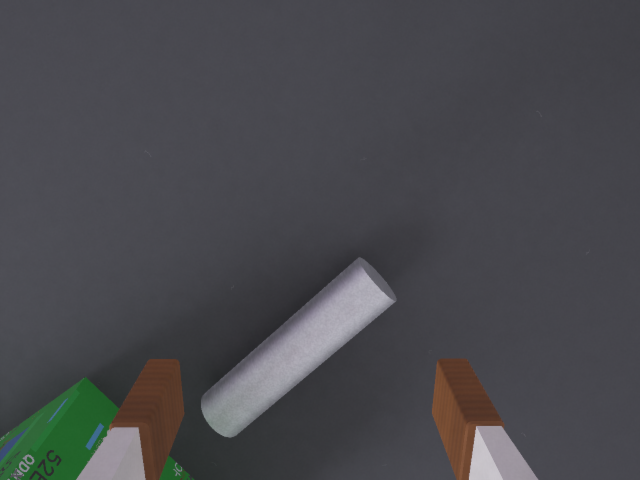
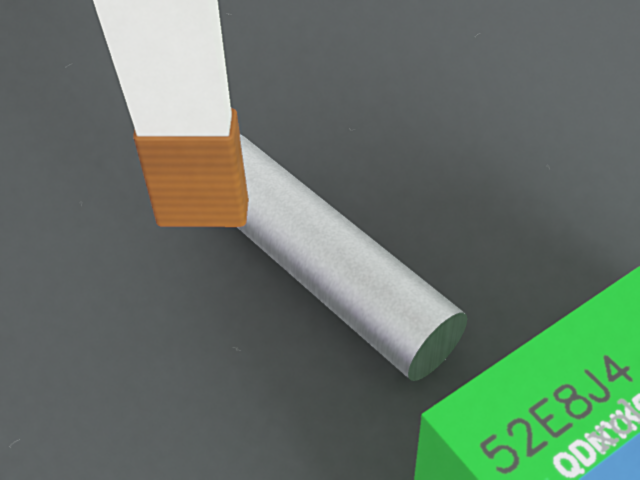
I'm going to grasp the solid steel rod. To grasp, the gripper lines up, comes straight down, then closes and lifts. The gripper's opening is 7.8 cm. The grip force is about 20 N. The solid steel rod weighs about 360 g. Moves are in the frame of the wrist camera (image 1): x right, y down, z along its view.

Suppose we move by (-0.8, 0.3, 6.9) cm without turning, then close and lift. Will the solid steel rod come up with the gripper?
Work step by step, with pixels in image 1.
Open fingertips: (210, 346) and (380, 346)
Their height above the table: 0.9 cm
Way in: clear.
The fingers overlap it by 1.6 cm from their tips.
Width at the pads: 4.3 cm
Once gripped, the pads press on it head-on.
Weight: about 360 g
Center of mass: (295, 349), 0.0 cm horizontally from the middle of where it's gripped
The pads can hold that.
Answer: Yes.
